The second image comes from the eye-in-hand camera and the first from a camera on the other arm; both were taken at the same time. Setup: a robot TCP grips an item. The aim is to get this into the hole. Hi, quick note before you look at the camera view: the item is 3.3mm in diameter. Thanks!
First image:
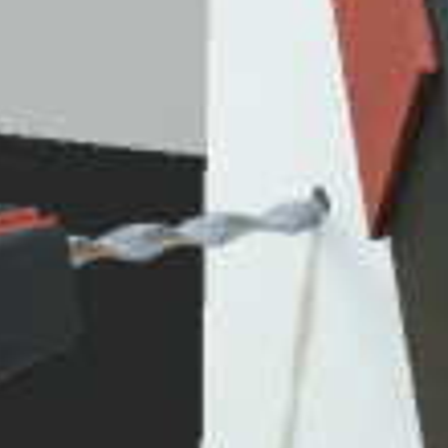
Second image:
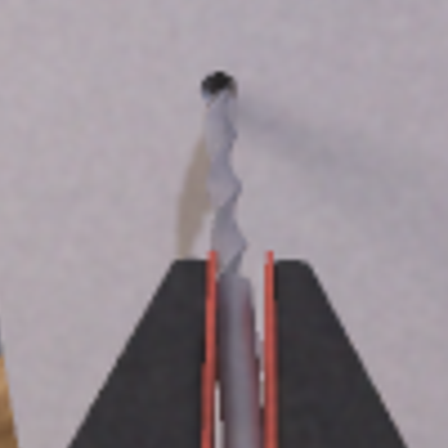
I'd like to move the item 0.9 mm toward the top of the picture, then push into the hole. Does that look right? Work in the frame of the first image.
No. Swing the item's rear end 5.4 degrees toward the top of the picture and 2.7 degrees to the far side, pivoting on its leading end. Then make that move, and push it straight in.
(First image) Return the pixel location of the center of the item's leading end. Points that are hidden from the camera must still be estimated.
(317, 214)
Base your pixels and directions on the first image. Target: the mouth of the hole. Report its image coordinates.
(320, 204)
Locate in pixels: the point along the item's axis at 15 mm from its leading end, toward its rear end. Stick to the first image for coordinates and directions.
(176, 236)
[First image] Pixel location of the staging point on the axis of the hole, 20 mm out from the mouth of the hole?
(124, 213)
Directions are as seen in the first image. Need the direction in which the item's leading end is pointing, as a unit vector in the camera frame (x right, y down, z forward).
[0.93, -0.10, 0.35]
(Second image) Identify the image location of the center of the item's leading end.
(218, 99)
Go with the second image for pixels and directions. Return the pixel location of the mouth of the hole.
(219, 89)
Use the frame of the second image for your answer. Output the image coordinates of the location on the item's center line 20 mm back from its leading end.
(228, 226)
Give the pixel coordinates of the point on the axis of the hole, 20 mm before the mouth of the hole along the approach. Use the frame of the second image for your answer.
(213, 200)
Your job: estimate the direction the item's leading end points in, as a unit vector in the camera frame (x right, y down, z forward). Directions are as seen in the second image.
[-0.07, -0.68, 0.73]
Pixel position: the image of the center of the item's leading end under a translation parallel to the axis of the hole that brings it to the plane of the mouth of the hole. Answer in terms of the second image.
(218, 98)
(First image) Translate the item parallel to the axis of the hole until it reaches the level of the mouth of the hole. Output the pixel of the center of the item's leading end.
(319, 213)
